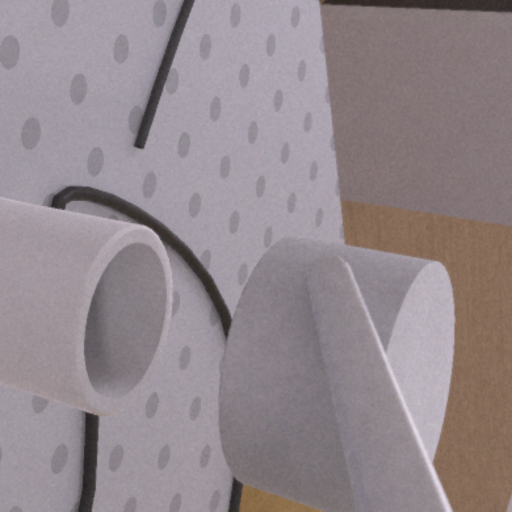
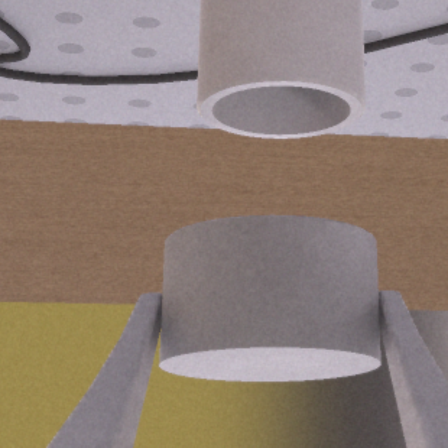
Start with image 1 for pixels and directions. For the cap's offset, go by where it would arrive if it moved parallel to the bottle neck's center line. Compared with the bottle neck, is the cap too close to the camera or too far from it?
Too far

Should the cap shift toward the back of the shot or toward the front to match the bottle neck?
Toward the front

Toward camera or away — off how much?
1.7 mm away from the camera.
